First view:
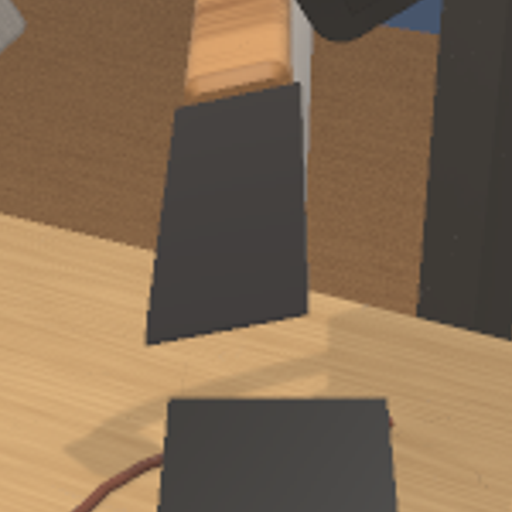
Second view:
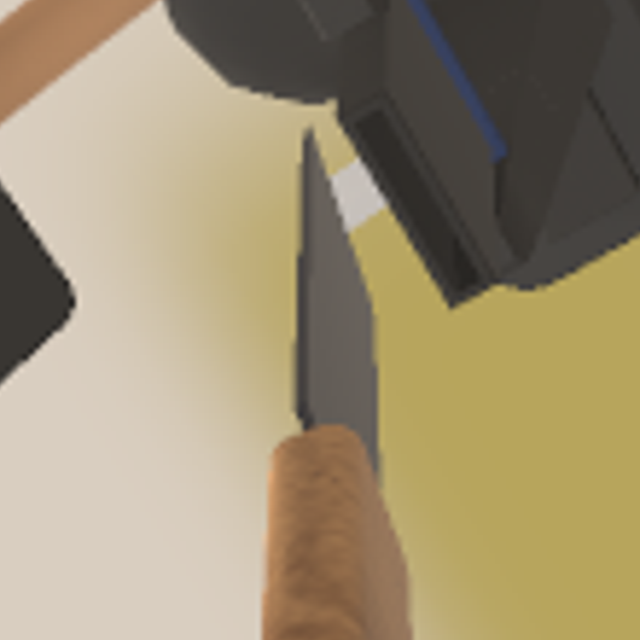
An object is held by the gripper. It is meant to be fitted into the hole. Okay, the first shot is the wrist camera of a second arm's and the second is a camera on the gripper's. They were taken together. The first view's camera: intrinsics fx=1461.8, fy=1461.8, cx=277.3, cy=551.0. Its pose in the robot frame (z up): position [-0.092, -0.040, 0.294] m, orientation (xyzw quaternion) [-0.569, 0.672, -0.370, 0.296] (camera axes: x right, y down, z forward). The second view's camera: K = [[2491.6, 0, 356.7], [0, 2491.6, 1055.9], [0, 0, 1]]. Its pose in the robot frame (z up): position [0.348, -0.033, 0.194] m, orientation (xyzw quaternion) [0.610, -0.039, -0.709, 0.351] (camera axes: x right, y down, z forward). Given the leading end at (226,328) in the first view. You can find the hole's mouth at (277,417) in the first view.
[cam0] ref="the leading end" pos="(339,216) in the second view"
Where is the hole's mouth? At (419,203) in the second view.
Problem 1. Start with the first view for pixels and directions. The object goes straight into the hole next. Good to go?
Not yet. Roll the object 12° counterclockwise, as seen from its back end. Move the object 6 mm right and 6 mm to the far side. Then guide it straight in.
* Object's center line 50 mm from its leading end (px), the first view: (235,155)
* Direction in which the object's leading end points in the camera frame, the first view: [0.00, 0.63, -0.78]
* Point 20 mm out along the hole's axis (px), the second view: (418,273)
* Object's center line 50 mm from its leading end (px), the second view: (339,406)
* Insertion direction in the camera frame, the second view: [0.02, -0.63, 0.78]
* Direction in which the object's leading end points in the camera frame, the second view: [-0.01, -0.62, 0.79]
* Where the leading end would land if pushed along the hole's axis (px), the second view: (341,185)
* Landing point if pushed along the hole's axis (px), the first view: (224,372)

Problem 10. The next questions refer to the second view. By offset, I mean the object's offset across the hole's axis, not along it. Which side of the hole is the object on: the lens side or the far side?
the lens side

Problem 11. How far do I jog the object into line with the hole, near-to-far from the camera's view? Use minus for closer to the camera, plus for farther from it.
+2 mm
